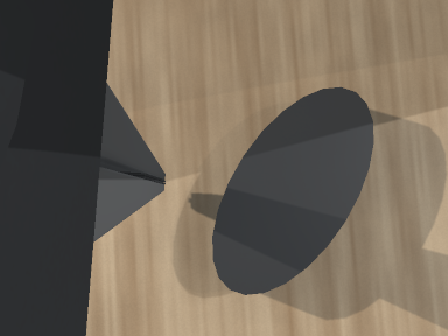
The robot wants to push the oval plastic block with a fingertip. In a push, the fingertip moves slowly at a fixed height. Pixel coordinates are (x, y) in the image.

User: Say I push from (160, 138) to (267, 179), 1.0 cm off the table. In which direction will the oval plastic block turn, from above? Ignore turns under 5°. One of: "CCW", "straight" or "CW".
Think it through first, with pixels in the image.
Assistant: In the image, it goes mostly right.
The center of mass is at (291, 189).
The push's line passes through the center of mass.
Pushing right, through the center of mass, slides it with almost no turn.
Answer: straight
